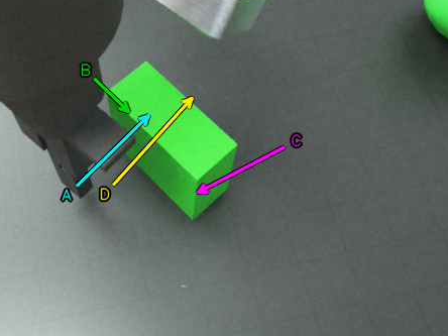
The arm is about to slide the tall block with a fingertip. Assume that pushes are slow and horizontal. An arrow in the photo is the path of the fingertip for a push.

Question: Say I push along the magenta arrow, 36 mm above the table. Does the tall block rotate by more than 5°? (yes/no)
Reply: yes
